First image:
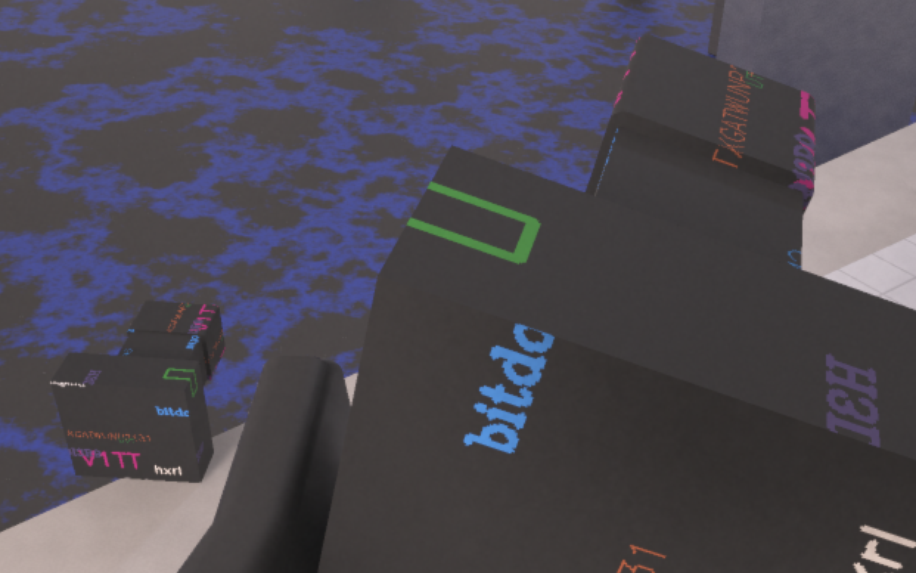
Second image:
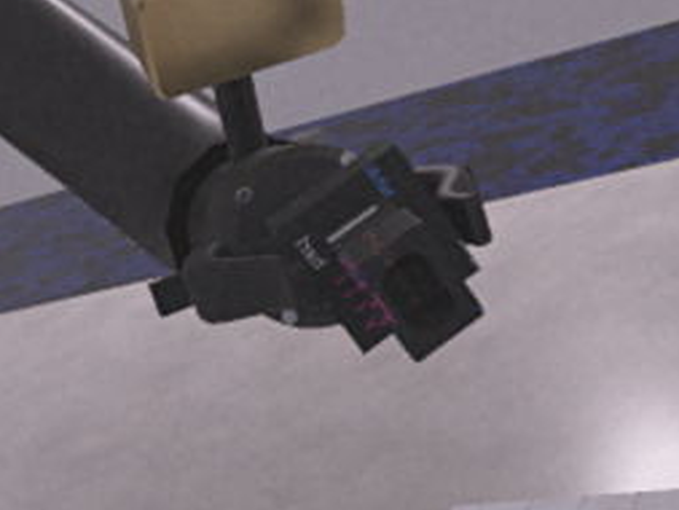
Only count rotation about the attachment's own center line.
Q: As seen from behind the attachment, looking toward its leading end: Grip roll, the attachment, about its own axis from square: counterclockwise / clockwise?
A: Clockwise
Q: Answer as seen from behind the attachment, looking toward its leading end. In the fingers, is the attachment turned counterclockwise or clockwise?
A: Clockwise
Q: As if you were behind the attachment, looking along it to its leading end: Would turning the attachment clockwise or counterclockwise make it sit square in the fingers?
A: Counterclockwise
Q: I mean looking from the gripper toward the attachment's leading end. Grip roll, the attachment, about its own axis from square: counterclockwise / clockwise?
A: Clockwise
